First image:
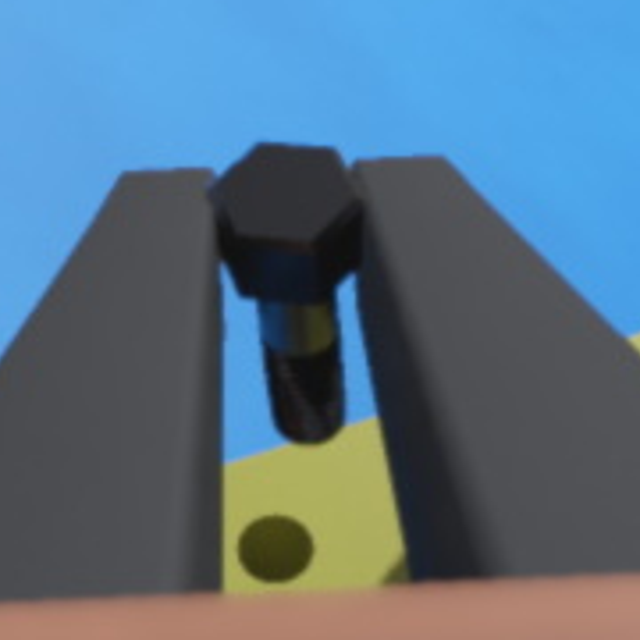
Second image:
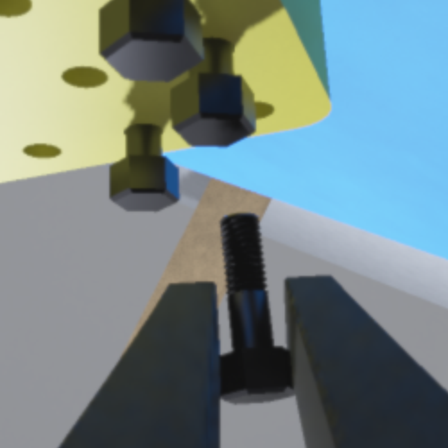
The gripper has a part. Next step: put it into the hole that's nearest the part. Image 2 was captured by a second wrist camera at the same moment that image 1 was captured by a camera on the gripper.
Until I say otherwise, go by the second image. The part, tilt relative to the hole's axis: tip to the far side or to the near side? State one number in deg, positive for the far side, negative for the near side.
2
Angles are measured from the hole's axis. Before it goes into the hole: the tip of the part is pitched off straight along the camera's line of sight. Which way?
Away from the lens
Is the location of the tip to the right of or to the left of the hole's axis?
left
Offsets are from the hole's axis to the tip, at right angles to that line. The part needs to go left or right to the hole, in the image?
Right
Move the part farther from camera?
No
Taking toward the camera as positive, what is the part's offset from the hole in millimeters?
-0.6 mm
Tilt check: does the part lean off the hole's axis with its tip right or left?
left
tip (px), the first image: (309, 414)
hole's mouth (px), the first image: (275, 548)
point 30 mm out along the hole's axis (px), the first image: (262, 309)
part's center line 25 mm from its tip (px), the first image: (285, 194)
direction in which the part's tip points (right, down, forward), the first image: [0.10, 0.75, 0.66]
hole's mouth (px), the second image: (253, 110)
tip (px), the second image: (239, 219)
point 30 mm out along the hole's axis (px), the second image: (266, 308)
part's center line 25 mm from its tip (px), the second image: (258, 395)
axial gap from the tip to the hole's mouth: 16.7 mm
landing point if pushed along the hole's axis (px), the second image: (233, 114)
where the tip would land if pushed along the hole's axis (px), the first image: (312, 539)
